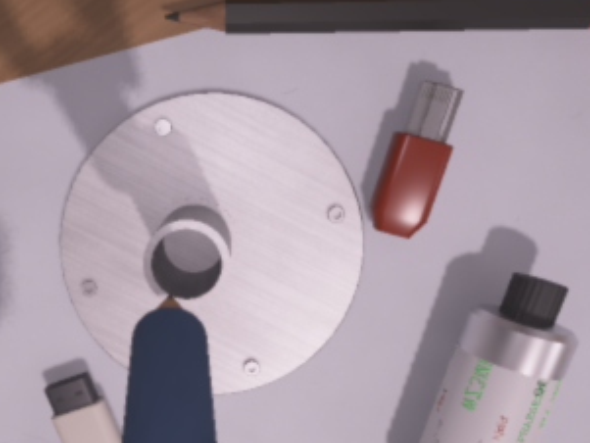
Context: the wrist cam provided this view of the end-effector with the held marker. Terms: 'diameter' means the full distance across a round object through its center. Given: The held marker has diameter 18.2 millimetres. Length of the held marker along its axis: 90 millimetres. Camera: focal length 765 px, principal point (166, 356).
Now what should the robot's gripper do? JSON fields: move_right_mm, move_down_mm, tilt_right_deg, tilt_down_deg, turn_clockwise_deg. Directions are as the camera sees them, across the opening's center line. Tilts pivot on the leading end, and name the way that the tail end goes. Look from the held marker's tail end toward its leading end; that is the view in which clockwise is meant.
{"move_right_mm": 4.2, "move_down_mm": -8.7, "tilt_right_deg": -4, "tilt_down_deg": -12, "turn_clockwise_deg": 0}

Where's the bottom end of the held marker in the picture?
(169, 298)

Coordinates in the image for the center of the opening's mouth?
(186, 264)

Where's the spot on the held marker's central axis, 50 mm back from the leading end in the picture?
(169, 397)

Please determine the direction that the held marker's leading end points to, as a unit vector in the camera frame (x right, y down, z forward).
[0.01, -0.48, 0.88]

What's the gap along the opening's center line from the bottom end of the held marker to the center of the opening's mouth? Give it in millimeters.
Can't tell exactly from nearly end-on: probably 0 to 10 mm. A side view would help.

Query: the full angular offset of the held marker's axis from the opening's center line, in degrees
13°
